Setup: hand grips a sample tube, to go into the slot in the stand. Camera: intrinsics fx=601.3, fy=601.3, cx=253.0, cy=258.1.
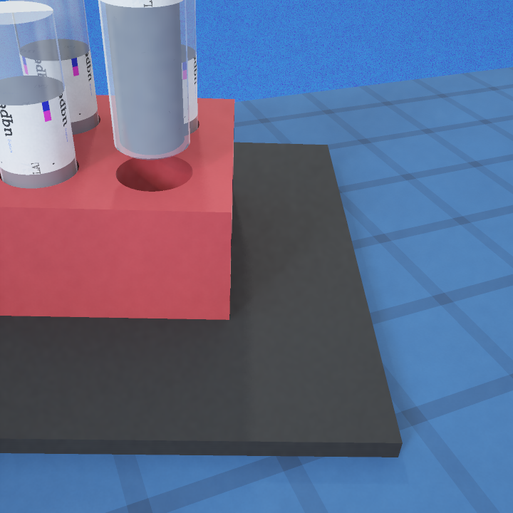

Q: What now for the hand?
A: It's lined up and straight, so push it straight in.
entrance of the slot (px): (154, 172)
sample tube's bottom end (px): (152, 144)
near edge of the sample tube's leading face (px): (153, 159)
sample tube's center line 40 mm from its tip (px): (143, 11)
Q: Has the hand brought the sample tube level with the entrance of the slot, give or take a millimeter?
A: no
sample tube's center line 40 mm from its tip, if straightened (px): (143, 11)
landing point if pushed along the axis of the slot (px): (154, 171)
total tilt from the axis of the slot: 0 degrees
